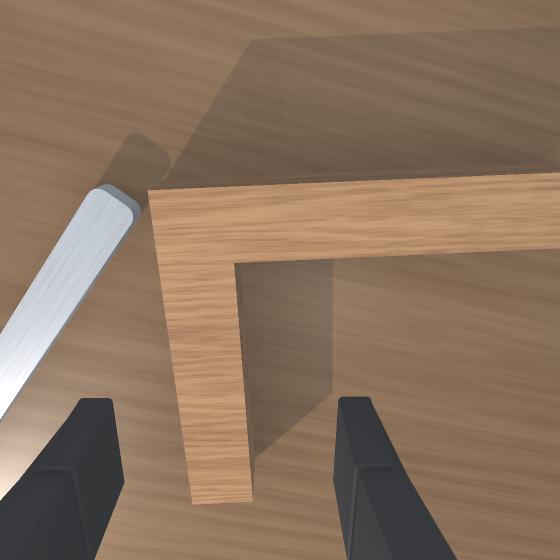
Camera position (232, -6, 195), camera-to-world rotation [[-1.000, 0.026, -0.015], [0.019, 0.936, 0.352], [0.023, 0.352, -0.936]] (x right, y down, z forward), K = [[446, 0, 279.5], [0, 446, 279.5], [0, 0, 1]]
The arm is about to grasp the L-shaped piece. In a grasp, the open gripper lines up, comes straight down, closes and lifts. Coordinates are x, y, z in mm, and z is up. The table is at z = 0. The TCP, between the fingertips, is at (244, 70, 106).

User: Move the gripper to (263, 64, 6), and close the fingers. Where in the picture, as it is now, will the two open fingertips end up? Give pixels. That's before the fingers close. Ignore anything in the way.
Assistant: (145, 280) and (263, 280)

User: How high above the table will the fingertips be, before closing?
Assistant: 6 mm

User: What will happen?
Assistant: It's held firmly, and lifts cleanly.

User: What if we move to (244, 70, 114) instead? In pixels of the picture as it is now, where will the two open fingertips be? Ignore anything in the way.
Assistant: (108, 466) and (340, 464)

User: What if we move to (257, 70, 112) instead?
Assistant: (55, 464) and (285, 461)

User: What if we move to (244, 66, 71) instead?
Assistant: (152, 358) and (320, 357)

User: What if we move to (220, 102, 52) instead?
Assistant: (240, 411) and (377, 410)

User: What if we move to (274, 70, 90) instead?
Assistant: (29, 407) and (222, 406)

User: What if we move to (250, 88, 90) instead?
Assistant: (124, 458) and (306, 456)

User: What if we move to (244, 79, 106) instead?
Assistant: (124, 471) and (334, 469)
